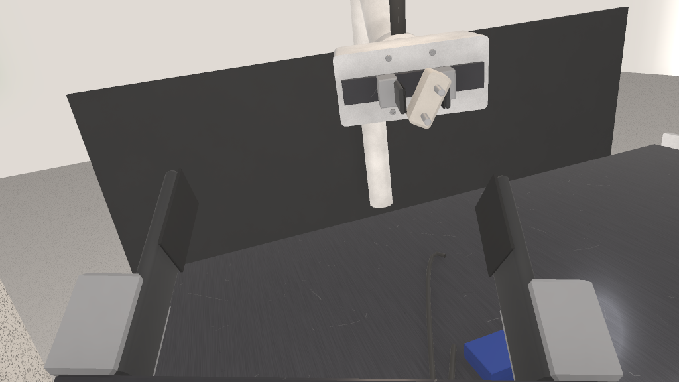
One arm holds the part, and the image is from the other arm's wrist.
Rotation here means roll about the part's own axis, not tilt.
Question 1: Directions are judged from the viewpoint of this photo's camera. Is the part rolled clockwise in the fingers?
Yes

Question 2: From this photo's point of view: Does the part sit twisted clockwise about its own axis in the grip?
Yes
